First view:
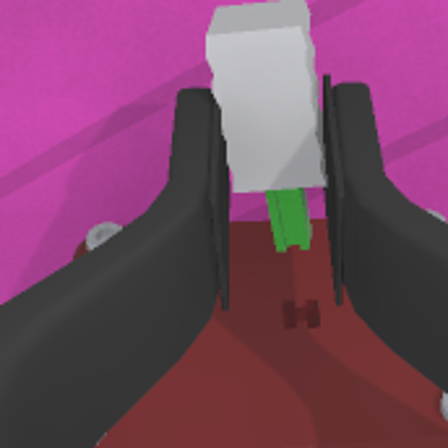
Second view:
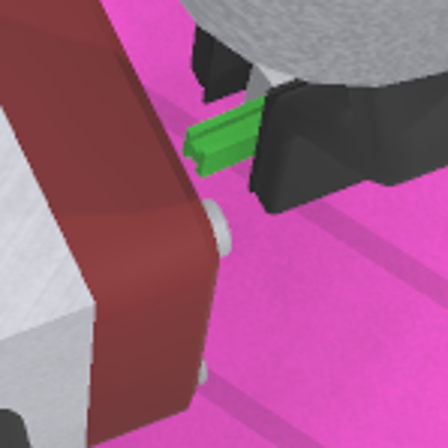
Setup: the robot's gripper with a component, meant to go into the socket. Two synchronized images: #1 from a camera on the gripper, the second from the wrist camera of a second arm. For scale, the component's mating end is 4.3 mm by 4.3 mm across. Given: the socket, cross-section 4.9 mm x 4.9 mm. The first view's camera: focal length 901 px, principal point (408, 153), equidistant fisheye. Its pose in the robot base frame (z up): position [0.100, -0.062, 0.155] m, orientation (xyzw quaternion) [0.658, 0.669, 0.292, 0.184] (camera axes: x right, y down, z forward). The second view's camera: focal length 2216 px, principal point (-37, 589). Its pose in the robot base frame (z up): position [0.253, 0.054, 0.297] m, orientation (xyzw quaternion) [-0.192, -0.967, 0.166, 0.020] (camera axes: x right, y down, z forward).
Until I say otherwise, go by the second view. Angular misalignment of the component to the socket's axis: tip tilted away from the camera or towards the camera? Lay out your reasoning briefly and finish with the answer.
Tip at (193, 154)
10 mm back along its center line: (265, 122)
If it were straight, that would be at (272, 124)
The difference has a component of 4.6 px away from the camera
At about 2.61 px/mm, that's 4.6 / 2.61 = 1.8 mm
Its tail end leans asin(1.8 / 10) = 10° that way, so its tip points towards the camera
=> Towards
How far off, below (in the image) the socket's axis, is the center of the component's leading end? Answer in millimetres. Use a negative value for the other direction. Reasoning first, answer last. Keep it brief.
Tip at (193, 154), socket at (122, 164)
Gap along the axis ≈ 9.3 mm
Pushed straight in, it lands at (119, 181)
Its miss has a component of 15.0 px down in the image
Scale that way ≈ 8.88 px/mm
Offset = 15.0 / 8.88 = 1.7 mm
=> 1.7
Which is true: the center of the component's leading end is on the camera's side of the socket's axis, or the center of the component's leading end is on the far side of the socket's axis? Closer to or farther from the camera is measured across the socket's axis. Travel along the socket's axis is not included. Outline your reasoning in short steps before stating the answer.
The second view: tip at (193, 154), socket at (122, 164)
The first view: tip at (294, 240), socket at (301, 314)
Let g be the gap along the axis, d the offset away from the second view's camera, and s the offset downward in the second view
s ≈ 1.7 mm
In the second view it looks 8.1 mm out along the axis: 0.97 g - 0.23 d = 8.1
In the first view it looks 9.6 mm out along the axis: 0.65 g + 0.67 d + 0.37 s = 9.6
Solving: g = 9.4 mm, d = 4.3 mm
=> Far side
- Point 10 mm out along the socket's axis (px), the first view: (299, 262)
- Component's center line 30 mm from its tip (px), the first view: (258, 29)
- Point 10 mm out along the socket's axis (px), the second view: (203, 134)
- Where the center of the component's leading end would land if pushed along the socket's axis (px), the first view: (295, 288)
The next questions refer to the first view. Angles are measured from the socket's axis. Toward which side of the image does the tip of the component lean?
Right
